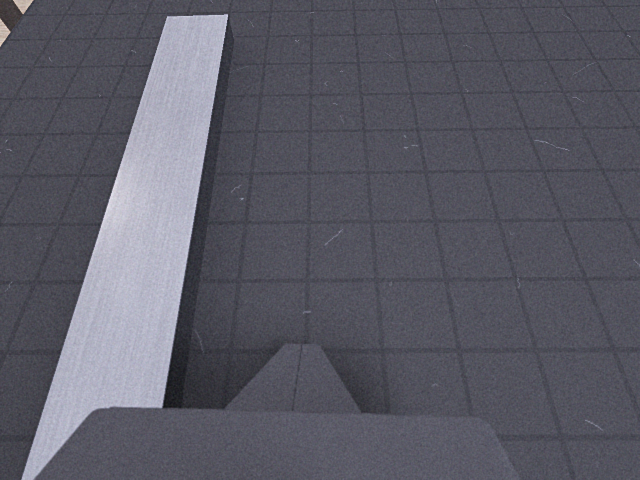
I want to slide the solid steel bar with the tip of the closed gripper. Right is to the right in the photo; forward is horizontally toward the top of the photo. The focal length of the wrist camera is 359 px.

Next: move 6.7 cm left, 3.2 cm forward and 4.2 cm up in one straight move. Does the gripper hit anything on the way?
No.

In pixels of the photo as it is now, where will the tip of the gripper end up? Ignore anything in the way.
(103, 231)
